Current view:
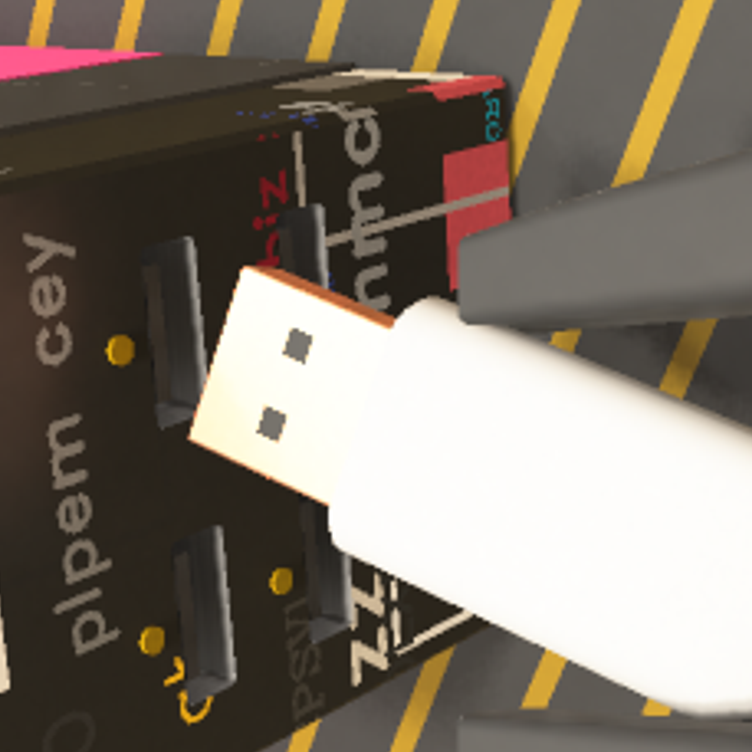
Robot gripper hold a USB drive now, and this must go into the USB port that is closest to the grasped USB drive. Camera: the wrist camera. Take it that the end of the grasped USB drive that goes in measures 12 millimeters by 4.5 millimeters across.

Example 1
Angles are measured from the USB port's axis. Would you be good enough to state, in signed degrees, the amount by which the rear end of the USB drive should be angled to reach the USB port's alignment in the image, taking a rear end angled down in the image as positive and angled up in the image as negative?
-13°
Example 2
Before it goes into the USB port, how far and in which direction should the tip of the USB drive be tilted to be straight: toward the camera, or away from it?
11° away from the camera
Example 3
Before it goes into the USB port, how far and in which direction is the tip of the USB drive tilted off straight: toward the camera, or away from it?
11° toward the camera
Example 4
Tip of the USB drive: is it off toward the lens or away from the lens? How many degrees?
Toward the lens, 11°
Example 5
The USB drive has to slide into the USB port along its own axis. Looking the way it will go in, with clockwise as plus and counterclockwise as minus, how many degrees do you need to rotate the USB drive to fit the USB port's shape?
-17°
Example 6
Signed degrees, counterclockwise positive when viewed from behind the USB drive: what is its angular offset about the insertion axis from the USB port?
-17
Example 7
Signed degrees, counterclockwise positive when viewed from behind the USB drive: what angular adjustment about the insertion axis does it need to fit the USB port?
+17
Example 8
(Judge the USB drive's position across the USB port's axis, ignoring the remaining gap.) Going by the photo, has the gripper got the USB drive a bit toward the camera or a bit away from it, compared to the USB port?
A bit toward the camera, 3.7 mm.
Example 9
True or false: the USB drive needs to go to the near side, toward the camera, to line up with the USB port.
False
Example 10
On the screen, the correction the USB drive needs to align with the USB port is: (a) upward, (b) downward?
(a) upward
